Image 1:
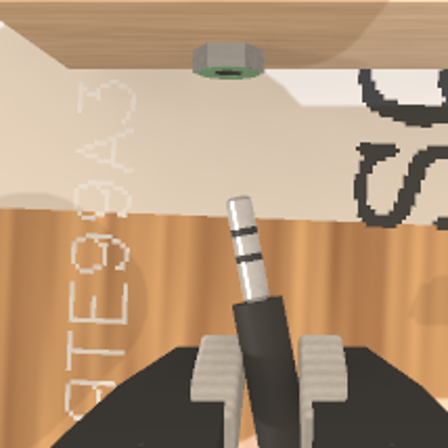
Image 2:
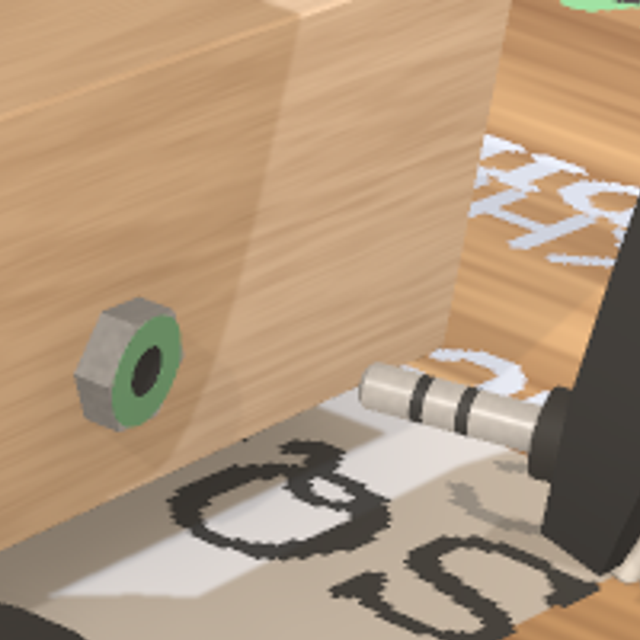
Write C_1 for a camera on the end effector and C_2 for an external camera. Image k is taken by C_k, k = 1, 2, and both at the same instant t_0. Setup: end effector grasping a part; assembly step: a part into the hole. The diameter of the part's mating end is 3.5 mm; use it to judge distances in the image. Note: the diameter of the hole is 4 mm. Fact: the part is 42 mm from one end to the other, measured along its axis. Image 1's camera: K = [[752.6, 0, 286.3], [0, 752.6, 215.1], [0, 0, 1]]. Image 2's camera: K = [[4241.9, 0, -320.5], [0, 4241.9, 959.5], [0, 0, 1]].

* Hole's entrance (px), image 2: [146, 371]
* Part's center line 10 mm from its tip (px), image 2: [493, 418]
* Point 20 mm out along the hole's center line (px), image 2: [369, 458]
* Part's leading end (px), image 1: [237, 197]
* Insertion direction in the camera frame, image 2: [-0.76, -0.39, 0.52]
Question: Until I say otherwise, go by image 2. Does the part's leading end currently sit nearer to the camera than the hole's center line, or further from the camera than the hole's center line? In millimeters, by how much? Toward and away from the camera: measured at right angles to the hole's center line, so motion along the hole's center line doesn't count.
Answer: Nearer, 0.5 mm
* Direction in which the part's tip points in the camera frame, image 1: [-0.19, -0.98, 0.03]
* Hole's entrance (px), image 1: [228, 73]
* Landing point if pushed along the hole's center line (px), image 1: [237, 66]
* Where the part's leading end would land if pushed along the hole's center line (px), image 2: [168, 308]
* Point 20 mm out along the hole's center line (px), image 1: [228, 216]
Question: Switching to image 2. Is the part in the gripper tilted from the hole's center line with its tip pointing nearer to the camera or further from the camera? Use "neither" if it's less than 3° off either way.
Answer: Nearer
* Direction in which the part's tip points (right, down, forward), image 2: [-0.87, -0.30, 0.39]
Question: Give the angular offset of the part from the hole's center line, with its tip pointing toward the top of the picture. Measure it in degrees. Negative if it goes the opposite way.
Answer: -6
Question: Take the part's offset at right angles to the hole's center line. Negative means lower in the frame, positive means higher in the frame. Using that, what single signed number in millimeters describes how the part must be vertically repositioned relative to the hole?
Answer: -4.9 mm
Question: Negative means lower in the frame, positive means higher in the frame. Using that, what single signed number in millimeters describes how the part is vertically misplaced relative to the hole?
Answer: +4.9 mm
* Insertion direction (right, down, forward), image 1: [0.00, -1.00, 0.01]
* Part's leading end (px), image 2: [364, 383]
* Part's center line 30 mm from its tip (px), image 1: [279, 420]
